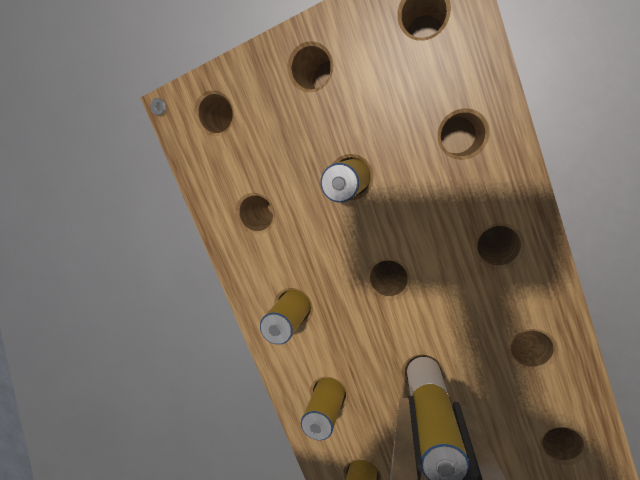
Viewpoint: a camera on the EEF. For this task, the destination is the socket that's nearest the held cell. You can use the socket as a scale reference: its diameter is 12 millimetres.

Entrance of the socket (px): (423, 374)
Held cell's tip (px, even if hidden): (423, 371)
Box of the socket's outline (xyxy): [404, 357, 442, 390]
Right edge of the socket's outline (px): (442, 375)
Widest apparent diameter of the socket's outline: 38 px
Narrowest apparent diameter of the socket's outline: 32 px
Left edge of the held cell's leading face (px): (407, 371)
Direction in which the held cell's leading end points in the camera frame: [0.12, -0.18, 0.98]
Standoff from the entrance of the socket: 1.9 mm
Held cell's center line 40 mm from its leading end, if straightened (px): (422, 461)
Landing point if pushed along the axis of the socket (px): (423, 368)
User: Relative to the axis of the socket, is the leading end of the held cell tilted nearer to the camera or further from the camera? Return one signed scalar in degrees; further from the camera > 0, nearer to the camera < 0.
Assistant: 3.4
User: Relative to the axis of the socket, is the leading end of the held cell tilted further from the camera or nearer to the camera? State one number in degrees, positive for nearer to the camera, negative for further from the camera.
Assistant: -3.4
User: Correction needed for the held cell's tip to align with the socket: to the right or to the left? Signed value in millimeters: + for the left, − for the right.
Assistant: 0.1
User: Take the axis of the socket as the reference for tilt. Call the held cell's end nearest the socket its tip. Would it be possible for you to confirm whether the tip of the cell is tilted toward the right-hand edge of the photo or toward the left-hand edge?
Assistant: It is tilted toward the left-hand edge.
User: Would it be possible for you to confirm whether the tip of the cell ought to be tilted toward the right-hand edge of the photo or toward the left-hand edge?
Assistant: It ought to be tilted toward the right-hand edge.
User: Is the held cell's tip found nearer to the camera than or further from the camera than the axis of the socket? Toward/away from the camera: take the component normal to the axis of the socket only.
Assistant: Nearer
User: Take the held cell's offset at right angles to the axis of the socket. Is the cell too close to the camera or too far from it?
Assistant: Too close
